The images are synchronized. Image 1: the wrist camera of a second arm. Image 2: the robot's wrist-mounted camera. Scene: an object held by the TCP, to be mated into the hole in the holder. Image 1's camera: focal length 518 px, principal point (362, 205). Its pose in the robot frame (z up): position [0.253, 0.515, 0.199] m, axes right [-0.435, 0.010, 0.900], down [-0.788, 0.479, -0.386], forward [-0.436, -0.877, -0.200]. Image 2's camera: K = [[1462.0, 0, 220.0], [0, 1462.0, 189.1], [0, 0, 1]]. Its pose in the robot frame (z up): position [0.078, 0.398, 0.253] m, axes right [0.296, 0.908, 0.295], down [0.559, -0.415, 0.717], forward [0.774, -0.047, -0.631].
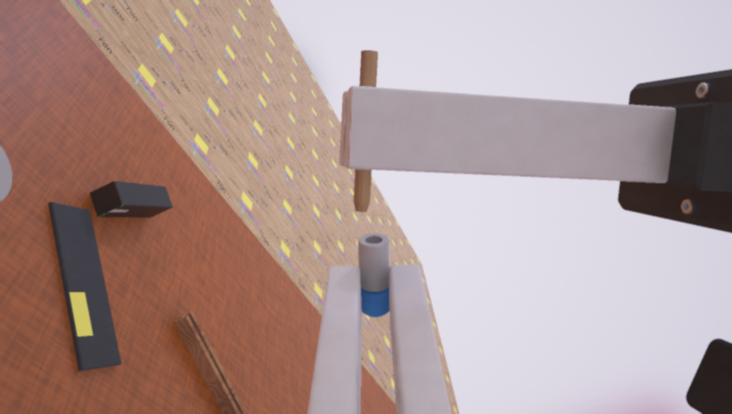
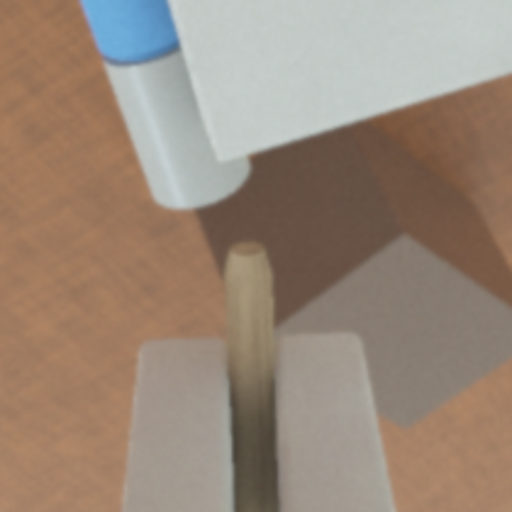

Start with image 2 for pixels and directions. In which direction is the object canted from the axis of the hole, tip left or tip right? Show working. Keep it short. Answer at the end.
Tip at (246, 248)
20 mm back along its center line: (253, 431)
If it were straight, that would be at (302, 411)
The difference has a component of 52.4 px left
At about 9.88 px/mm, that's 52.4 / 9.88 = 5.3 mm
Its tail end leans asin(5.3 / 20) = 15° that way, so its tip points right
Answer: Right
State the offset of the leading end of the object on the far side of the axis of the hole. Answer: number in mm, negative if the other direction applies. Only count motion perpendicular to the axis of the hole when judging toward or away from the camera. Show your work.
Image 2: tip at (246, 248), hole at (202, 183)
Image 1: tip at (361, 211), hole at (373, 239)
Let g be the gap along the axis, d the offset away from image 2's camera, and s the offset to the right in image 2
s ≈ 1.9 mm
In image 2 it looks 7.3 mm out along the axis: 0.9 g - 0.44 d = 7.3
In image 1 it looks -3.3 mm across the axis (right is positive): -1.0 d + 0.01 s = -3.3
Solving: g = 9.7 mm, d = 3.3 mm
Answer: 3.3
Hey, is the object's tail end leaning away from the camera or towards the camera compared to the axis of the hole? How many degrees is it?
Towards, 5 degrees
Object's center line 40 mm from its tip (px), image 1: (369, 62)
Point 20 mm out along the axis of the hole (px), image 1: (372, 173)
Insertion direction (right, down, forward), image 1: [0.03, 0.92, 0.38]
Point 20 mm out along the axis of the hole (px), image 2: (263, 358)
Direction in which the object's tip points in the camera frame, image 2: [-0.04, -0.93, -0.36]
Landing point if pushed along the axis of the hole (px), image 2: (217, 162)
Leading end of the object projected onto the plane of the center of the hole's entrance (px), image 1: (362, 242)
